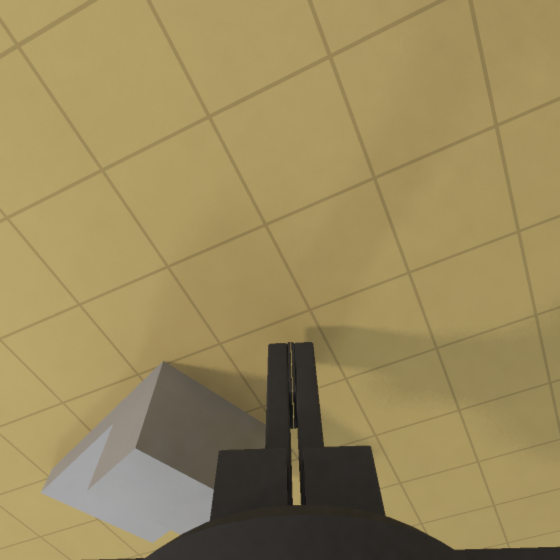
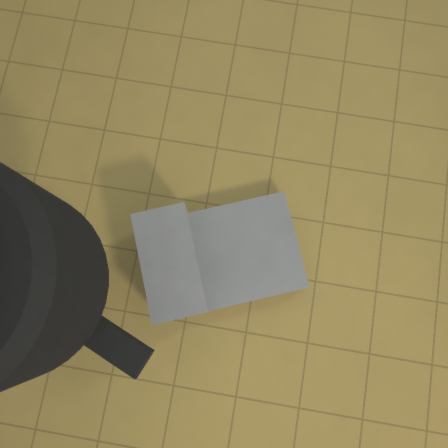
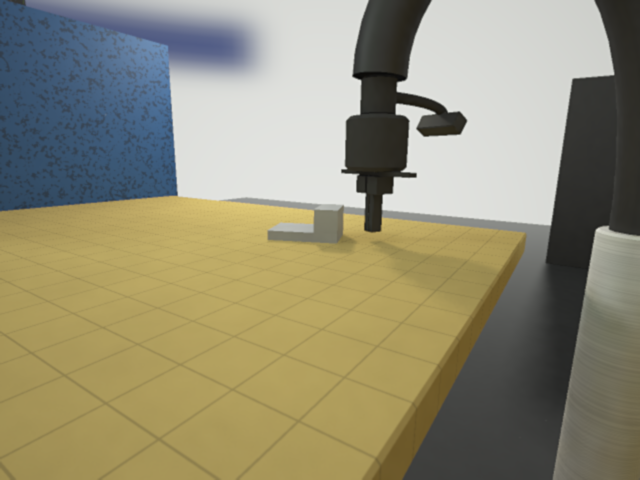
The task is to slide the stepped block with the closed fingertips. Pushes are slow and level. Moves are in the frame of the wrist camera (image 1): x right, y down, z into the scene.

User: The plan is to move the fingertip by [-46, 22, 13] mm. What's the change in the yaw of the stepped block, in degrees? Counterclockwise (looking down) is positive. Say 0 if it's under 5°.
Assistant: 18

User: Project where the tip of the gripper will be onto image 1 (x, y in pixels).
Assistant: [169, 411]

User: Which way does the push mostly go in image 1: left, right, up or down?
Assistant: left

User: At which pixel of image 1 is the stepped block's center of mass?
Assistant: [170, 465]

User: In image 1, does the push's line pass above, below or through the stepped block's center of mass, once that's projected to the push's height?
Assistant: Above it
